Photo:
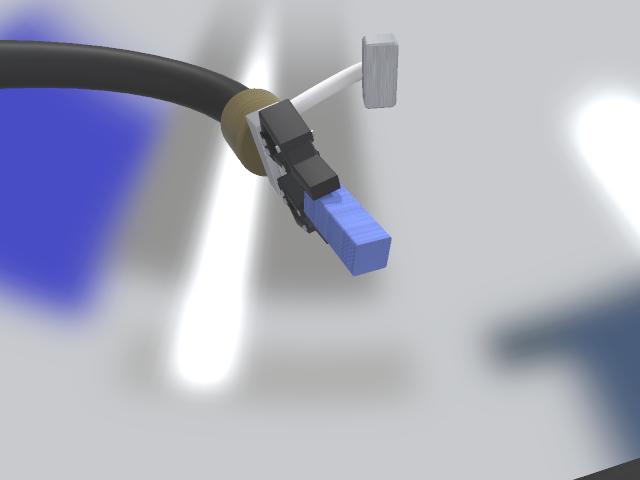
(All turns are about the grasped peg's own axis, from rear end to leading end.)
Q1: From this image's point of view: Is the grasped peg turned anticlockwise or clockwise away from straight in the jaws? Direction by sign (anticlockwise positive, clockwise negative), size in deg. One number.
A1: -17
